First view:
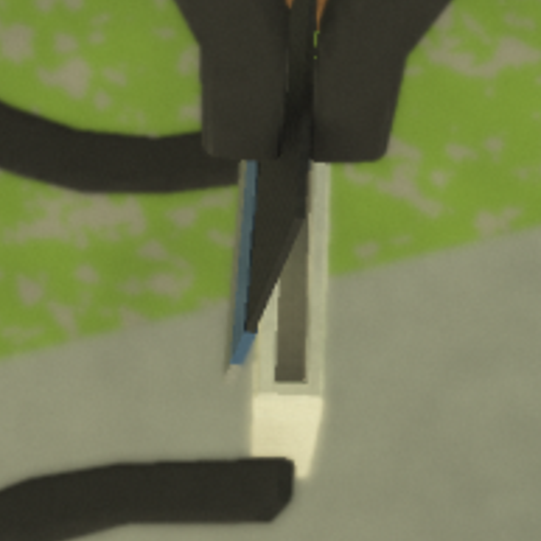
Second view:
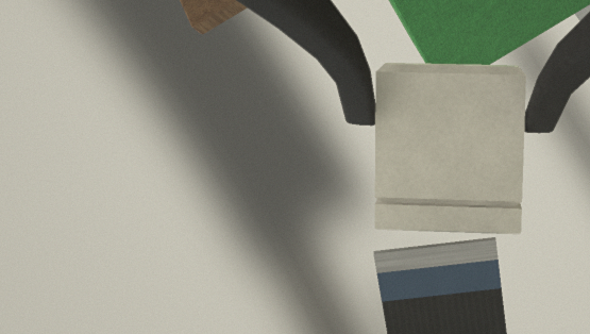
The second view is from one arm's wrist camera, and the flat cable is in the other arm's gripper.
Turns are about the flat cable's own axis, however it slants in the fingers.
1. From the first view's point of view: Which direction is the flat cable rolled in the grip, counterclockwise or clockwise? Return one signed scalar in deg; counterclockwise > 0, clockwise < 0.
-2
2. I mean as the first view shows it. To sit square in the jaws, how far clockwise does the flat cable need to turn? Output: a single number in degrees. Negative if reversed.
-2
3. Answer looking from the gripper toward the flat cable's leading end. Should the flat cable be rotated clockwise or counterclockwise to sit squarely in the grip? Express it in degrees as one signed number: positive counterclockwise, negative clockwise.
2
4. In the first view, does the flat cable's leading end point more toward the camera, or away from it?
away
